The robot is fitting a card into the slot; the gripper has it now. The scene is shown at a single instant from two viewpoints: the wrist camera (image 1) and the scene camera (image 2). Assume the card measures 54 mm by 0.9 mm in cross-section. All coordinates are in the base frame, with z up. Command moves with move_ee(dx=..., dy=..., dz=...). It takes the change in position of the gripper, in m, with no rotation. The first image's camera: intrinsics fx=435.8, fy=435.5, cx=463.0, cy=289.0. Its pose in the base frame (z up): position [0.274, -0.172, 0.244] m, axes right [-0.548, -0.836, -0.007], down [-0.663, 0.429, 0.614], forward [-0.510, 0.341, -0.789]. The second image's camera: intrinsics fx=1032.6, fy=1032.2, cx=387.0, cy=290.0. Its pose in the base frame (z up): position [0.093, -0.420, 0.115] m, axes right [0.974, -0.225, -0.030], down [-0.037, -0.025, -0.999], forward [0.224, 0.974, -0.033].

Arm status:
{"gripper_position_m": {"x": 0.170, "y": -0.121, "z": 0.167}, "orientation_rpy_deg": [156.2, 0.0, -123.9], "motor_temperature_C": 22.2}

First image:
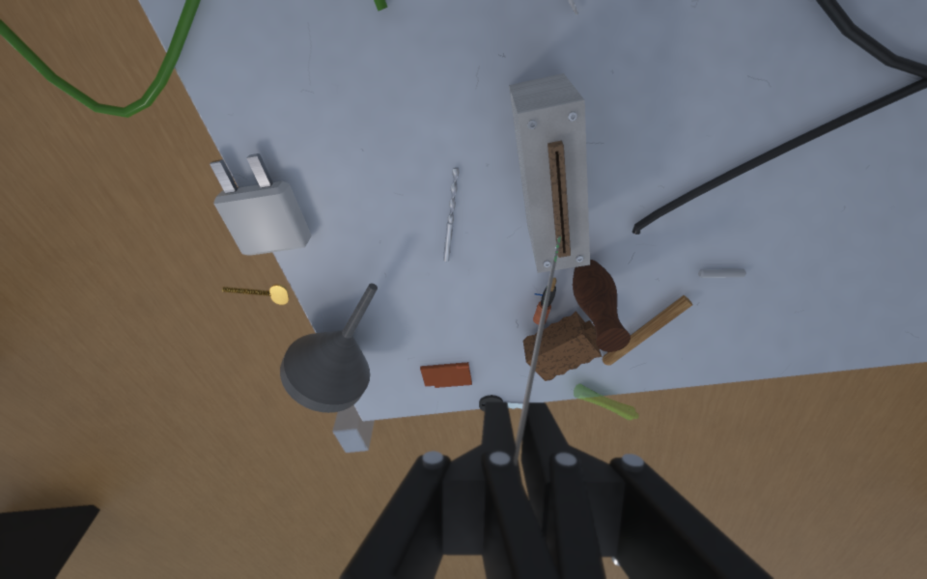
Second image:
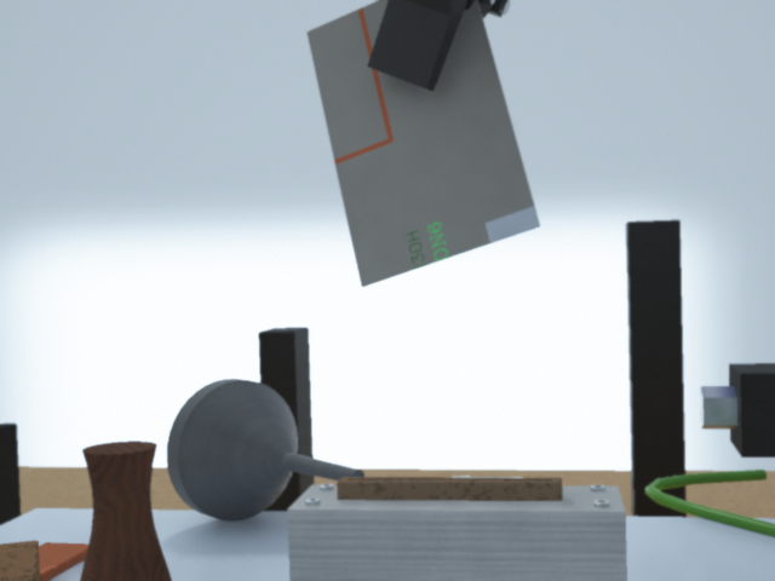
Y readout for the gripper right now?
-0.121
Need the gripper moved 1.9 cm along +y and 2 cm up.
move_ee(dx=0.000, dy=0.019, dz=0.020)
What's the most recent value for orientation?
[156.2, 0.0, -123.9]
